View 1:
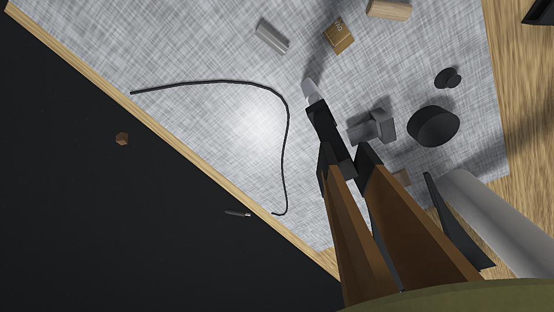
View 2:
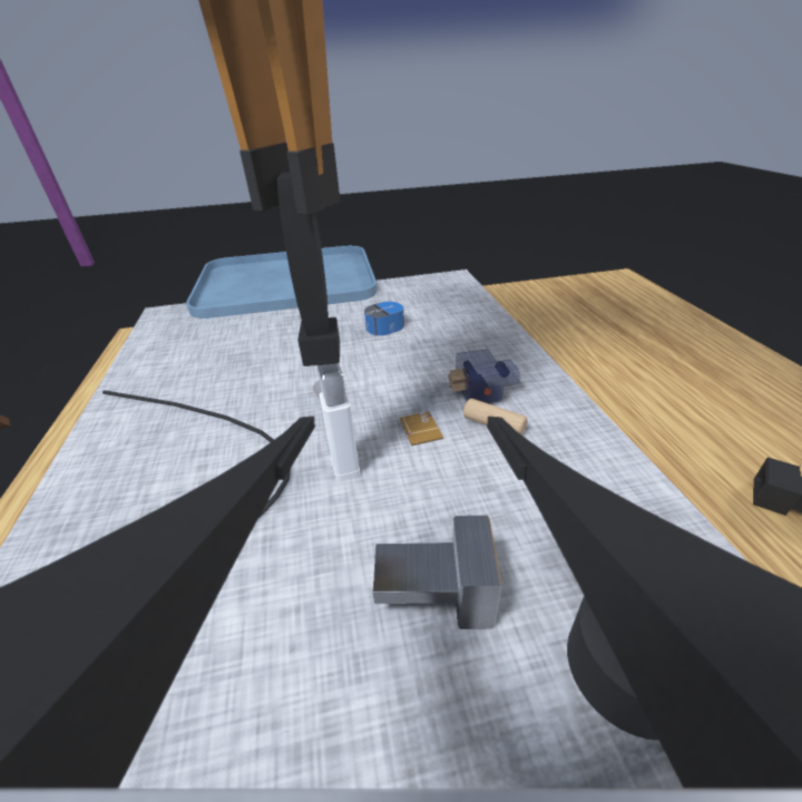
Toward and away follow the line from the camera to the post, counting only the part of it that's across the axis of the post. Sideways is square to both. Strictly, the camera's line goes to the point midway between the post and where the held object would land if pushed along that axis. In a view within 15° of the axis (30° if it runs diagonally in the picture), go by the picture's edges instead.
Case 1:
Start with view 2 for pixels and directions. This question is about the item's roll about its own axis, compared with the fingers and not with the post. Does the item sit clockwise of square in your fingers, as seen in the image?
No
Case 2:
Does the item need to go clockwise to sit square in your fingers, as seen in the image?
Yes
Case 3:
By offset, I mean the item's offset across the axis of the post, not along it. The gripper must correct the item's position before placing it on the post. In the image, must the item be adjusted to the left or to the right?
To the right
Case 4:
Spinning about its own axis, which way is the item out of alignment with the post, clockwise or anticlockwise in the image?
It's out clockwise.
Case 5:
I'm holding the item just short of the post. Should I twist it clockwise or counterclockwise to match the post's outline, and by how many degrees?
Counterclockwise, 12 degrees.
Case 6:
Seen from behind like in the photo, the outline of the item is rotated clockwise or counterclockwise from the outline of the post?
clockwise
